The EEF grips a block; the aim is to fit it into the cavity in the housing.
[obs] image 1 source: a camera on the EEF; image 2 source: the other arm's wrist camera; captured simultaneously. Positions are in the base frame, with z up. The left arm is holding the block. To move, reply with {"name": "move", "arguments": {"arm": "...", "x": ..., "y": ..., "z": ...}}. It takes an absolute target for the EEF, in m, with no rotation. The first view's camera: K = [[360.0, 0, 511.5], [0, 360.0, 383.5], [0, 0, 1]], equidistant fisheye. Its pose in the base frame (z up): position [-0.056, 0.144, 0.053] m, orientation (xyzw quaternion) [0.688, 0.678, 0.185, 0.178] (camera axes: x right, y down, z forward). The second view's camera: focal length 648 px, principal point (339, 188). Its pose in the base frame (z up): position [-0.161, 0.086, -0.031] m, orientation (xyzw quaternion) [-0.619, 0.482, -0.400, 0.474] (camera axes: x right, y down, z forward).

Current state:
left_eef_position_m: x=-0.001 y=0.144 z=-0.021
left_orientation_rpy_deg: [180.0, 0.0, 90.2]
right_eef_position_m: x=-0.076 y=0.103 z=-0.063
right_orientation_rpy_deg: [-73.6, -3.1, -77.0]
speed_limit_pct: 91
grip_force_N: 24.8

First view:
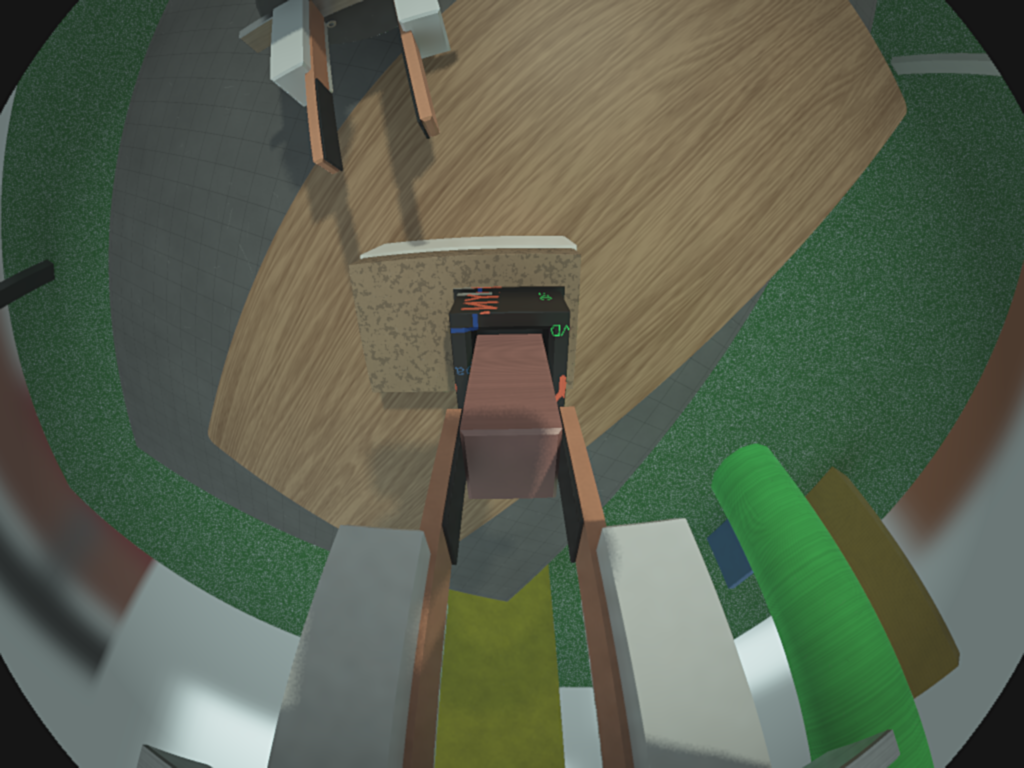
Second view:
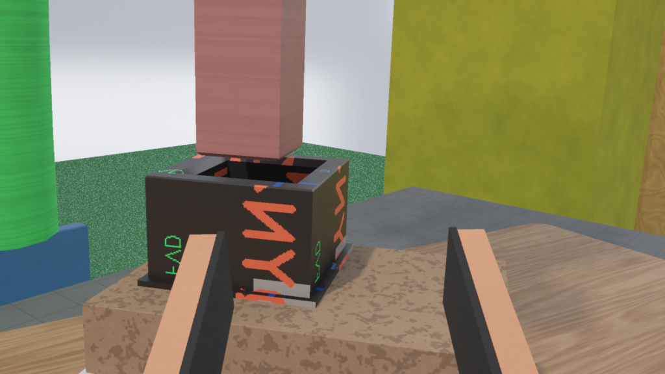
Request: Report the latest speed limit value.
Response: 91%
